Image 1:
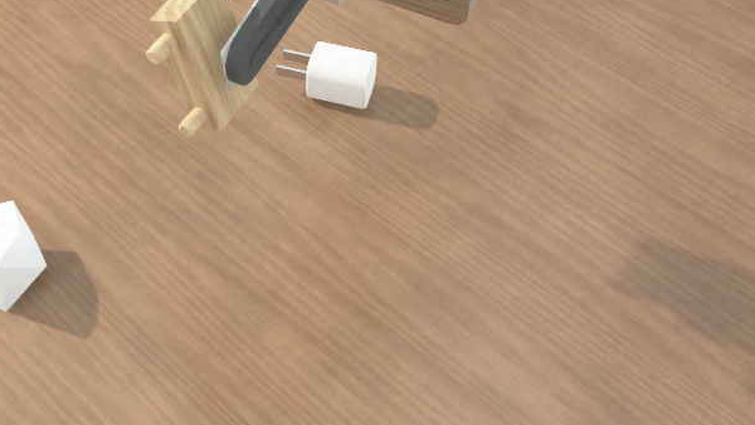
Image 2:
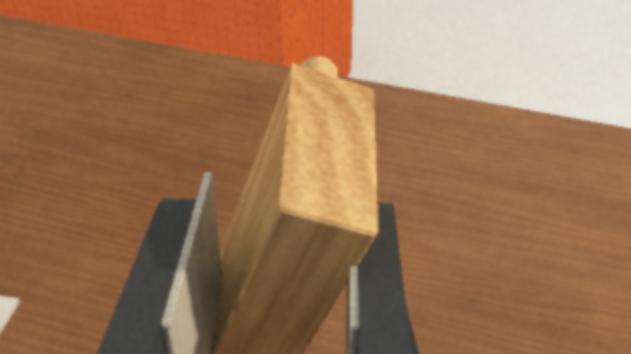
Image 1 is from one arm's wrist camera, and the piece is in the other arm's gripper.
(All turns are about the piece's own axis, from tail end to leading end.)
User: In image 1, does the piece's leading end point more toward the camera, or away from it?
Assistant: toward
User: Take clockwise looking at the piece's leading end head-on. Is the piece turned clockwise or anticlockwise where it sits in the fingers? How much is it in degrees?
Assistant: 20° anticlockwise
